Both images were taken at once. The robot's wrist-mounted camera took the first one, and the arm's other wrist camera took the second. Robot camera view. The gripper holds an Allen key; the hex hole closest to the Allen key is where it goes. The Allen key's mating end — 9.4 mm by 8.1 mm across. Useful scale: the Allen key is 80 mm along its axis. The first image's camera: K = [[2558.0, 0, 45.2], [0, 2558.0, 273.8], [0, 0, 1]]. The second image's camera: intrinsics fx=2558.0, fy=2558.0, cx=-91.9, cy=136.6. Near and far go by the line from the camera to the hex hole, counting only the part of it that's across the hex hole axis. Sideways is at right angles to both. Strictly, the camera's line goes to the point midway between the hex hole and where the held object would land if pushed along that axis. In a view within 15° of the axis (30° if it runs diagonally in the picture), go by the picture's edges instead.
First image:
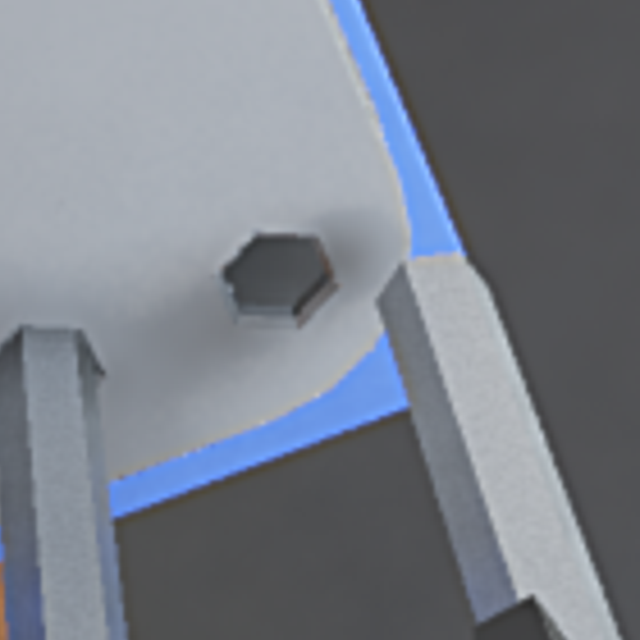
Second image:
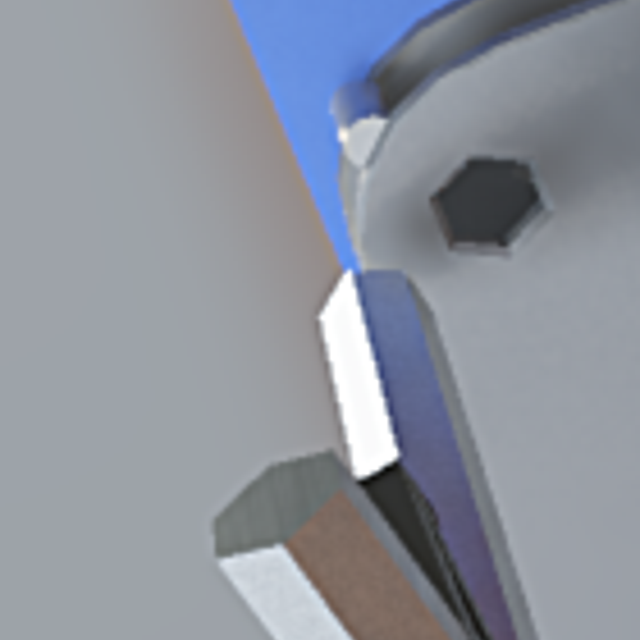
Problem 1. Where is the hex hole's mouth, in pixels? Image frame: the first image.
(276, 281)
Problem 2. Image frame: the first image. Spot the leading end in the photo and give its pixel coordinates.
(429, 290)
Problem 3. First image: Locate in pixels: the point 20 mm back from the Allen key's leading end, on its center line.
(484, 446)
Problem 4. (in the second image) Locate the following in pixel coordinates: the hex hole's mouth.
(492, 205)
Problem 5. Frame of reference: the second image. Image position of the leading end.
(376, 310)
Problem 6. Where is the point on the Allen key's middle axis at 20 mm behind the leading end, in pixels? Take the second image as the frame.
(405, 414)
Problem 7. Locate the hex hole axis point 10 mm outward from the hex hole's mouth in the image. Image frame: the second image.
(514, 257)
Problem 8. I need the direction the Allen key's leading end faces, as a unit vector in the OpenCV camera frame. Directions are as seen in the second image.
[0.06, -0.35, 0.94]
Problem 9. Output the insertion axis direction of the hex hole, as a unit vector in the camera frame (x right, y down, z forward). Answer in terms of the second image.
[0.02, -0.41, 0.91]
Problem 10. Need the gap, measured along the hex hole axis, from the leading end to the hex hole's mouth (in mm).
10.1
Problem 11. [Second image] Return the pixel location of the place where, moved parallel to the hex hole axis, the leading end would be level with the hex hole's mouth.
(360, 257)
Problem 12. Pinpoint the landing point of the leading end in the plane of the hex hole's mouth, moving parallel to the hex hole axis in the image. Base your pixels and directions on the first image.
(409, 226)
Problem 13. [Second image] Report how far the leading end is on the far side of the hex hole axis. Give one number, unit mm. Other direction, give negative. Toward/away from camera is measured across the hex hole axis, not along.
0.6
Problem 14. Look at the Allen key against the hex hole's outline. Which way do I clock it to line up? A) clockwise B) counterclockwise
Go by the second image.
A
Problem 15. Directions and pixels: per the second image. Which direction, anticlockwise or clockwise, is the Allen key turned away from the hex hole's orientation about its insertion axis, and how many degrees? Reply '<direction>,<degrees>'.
anticlockwise,12
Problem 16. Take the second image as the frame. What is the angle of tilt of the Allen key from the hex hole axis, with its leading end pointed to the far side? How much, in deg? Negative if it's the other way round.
5
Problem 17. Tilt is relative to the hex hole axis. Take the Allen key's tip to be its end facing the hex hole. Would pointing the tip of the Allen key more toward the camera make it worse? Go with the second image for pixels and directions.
No
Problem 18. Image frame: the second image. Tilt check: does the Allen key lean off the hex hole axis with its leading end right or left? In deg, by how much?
0 deg
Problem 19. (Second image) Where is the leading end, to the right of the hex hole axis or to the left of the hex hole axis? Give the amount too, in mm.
12.5 mm left
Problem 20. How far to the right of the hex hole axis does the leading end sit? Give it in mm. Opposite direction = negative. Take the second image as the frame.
-12.5
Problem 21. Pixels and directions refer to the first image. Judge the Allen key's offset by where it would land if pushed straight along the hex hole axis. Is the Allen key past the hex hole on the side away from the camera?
No
